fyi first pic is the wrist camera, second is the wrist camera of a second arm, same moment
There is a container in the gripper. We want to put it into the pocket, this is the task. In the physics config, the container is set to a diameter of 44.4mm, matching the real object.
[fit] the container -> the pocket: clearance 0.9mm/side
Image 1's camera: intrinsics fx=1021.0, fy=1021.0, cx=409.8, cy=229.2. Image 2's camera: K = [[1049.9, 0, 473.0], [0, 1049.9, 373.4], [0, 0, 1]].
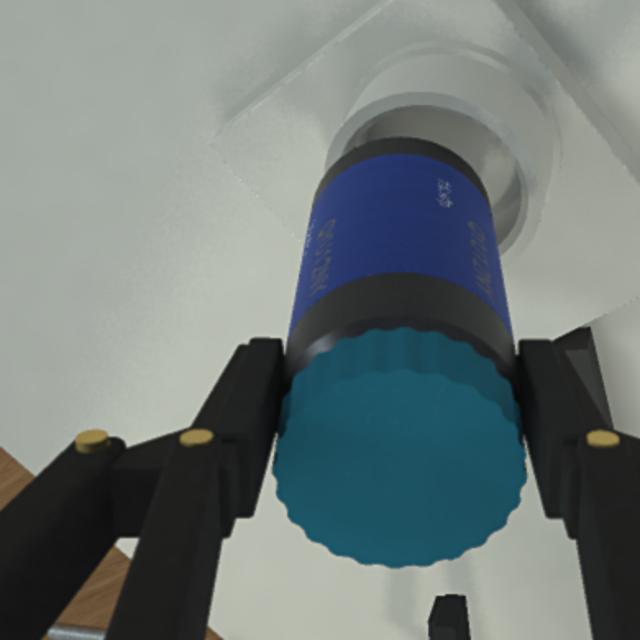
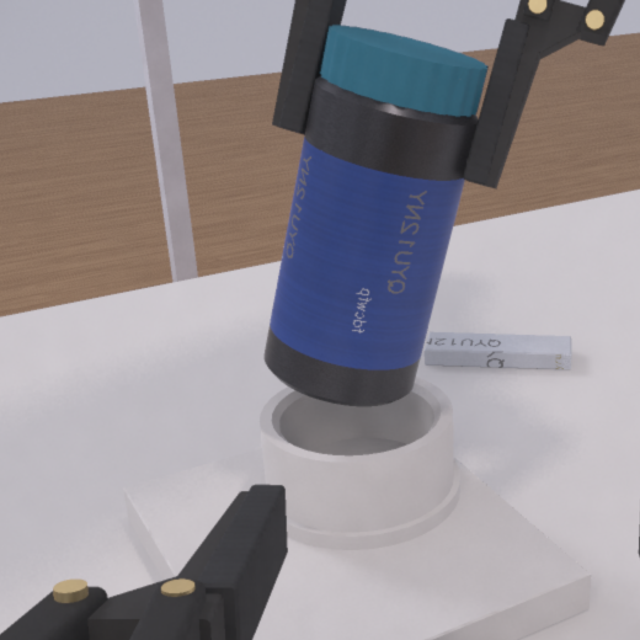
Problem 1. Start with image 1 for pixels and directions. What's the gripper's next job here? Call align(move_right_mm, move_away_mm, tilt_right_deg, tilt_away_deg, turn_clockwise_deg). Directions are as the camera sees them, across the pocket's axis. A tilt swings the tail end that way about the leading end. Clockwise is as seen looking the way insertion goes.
align(4.5, -1.7, -11, 10, 0)
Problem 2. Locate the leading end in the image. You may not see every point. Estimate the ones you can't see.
(401, 216)
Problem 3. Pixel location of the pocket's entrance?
(430, 193)
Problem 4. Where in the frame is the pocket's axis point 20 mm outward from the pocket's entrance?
(413, 235)
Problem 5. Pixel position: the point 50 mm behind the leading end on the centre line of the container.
(400, 326)
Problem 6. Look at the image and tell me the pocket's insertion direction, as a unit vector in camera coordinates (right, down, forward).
[0.23, -0.53, 0.82]
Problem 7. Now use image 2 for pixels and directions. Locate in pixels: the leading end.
(338, 374)
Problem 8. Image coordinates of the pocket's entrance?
(356, 412)
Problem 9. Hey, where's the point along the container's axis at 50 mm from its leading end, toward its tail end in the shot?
(373, 211)
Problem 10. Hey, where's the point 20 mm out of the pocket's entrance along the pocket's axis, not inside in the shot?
(353, 351)
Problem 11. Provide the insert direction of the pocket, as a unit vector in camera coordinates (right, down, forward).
[0.00, 0.89, 0.45]
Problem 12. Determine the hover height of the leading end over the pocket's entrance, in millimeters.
12.3 mm
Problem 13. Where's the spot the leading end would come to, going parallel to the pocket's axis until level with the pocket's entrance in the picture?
(341, 411)
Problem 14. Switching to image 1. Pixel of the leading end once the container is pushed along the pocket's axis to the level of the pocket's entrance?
(412, 191)
